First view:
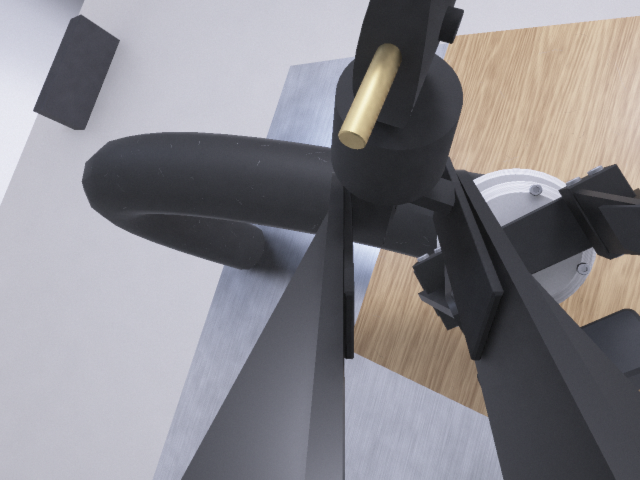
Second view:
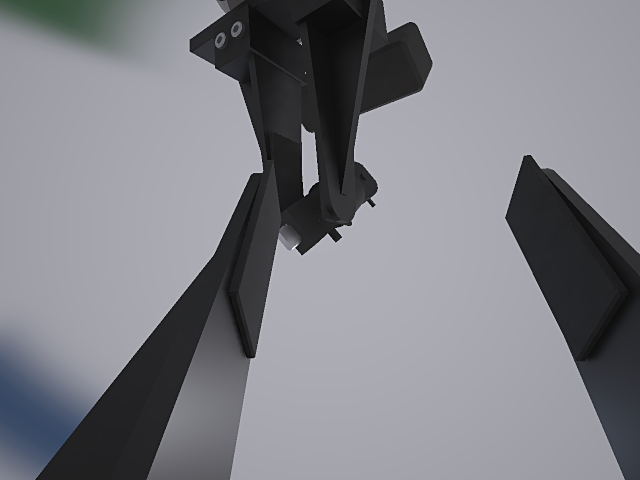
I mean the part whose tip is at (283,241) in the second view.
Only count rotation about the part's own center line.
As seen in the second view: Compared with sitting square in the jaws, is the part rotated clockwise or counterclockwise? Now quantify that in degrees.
22° counterclockwise
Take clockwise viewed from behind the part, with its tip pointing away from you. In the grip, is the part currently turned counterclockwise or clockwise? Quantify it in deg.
22° clockwise
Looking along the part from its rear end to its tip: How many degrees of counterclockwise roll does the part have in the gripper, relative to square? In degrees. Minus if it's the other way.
-22
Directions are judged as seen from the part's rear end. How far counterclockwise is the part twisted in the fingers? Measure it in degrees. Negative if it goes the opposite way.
-22
